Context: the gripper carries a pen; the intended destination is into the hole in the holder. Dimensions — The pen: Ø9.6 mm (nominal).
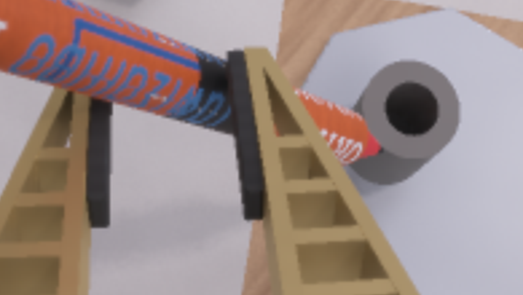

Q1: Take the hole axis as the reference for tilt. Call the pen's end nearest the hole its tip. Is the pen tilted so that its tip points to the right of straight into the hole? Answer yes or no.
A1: yes
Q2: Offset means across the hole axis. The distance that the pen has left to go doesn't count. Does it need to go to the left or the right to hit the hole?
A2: right
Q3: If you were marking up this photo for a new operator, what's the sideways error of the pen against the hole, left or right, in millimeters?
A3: Left, 6.7 mm
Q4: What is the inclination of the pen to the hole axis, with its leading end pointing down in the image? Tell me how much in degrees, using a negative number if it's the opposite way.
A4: -3
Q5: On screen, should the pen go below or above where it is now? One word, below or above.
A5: above
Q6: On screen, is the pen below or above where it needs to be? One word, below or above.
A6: below
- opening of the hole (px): (412, 108)
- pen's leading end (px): (381, 150)
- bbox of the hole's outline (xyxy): [385, 82, 438, 136]
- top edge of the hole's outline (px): (409, 82)
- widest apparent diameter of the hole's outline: 56 px
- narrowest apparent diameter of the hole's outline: 52 px
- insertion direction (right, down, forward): [0.06, 0.27, 0.96]
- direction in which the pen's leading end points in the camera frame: [0.61, 0.17, 0.78]
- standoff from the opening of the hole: 0.04 cm
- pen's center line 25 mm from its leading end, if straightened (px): (411, 116)
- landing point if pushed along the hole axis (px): (381, 150)
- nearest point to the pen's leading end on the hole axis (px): (412, 108)
